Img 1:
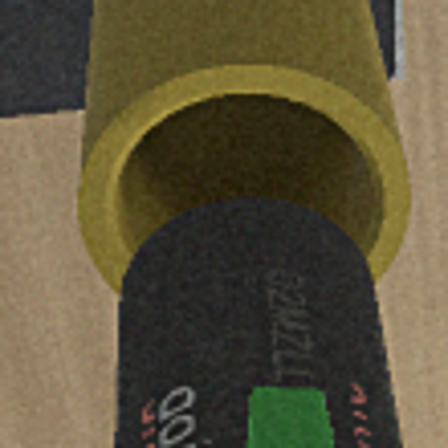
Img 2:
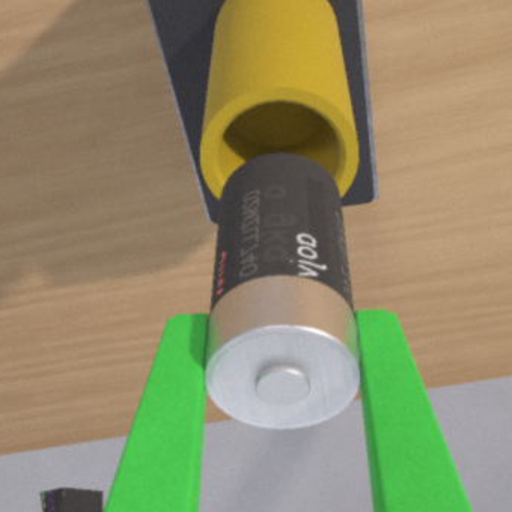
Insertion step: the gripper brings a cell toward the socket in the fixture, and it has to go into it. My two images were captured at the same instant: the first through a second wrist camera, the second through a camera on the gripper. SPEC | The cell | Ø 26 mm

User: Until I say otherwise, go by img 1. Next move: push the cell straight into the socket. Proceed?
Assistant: Yes. It's lined up and straight, so guide it straight in.
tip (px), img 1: x=247, y=302
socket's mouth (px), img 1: x=245, y=210
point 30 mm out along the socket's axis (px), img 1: x=258, y=388
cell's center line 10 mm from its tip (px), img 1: x=252, y=364
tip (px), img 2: x=280, y=203
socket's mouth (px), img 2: x=279, y=160
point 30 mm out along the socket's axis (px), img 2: x=281, y=241
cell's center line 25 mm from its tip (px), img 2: x=281, y=281
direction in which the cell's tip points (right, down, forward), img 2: [0.00, -0.67, 0.74]
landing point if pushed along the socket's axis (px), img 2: x=279, y=161
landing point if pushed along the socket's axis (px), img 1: x=241, y=210

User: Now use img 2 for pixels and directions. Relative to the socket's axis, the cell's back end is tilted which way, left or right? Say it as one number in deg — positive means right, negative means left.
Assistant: 0
